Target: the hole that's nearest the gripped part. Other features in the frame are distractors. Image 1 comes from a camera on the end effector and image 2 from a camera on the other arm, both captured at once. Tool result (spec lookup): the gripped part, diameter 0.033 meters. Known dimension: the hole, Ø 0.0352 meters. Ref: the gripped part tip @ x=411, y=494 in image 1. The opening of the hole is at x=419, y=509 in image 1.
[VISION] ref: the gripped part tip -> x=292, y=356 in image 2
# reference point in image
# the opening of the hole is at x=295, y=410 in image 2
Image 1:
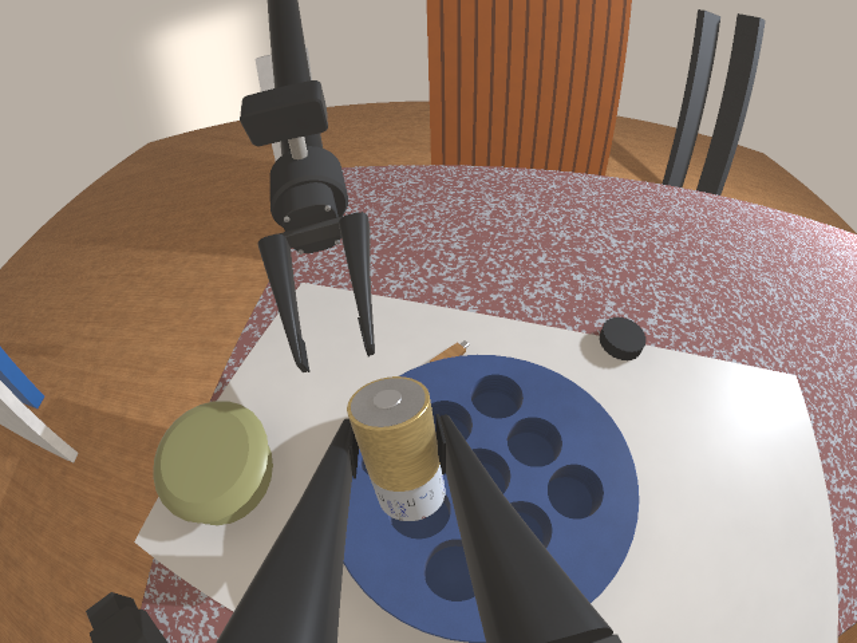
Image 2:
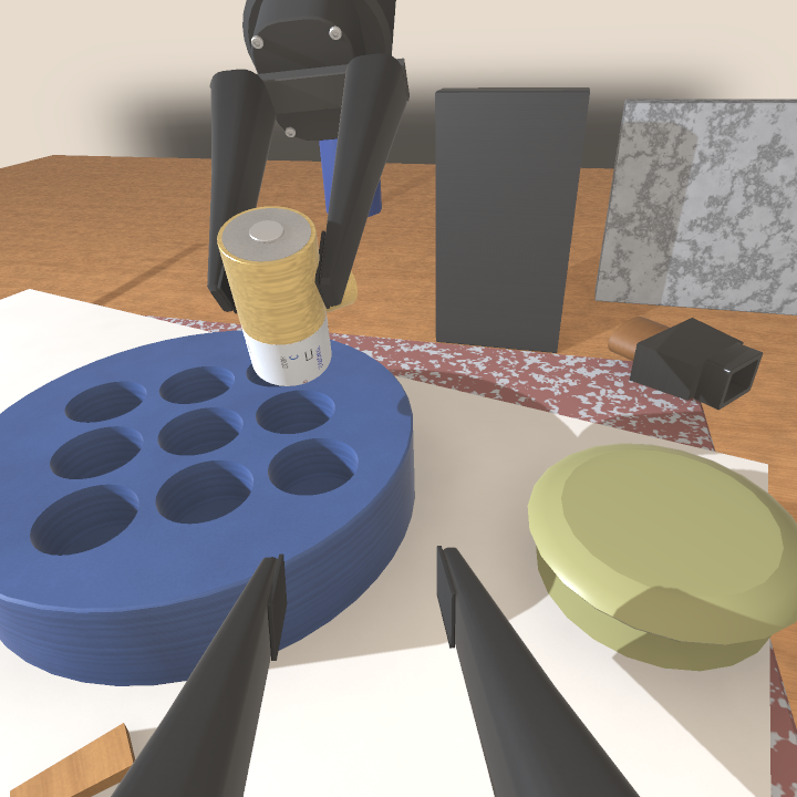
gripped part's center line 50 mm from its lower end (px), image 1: x=392, y=421
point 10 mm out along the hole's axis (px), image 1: x=418, y=503
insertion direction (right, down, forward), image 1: [0.03, 0.70, 0.71]
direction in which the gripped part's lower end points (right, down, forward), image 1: [0.13, 0.88, 0.46]
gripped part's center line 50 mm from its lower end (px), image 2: x=272, y=259
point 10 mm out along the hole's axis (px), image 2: x=292, y=391
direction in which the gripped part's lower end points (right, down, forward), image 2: [-0.02, 0.62, 0.78]
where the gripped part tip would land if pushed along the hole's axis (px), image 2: x=300, y=410
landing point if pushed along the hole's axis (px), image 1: x=415, y=509
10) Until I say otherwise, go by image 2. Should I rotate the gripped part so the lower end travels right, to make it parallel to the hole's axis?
no
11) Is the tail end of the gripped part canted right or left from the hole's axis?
left
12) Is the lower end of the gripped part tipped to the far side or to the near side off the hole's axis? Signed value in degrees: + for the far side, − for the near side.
19
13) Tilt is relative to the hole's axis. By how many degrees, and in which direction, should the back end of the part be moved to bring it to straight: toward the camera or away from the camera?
19°, away from the camera
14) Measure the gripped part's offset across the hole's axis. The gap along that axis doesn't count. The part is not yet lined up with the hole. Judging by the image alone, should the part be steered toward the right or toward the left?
Toward the left
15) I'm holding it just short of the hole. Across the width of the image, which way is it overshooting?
To the right.
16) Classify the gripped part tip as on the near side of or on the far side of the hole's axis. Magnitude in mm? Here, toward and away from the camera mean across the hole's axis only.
near side, 1 mm
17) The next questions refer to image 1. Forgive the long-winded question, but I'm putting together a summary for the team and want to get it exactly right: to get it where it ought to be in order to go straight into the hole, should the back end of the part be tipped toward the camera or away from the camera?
Toward
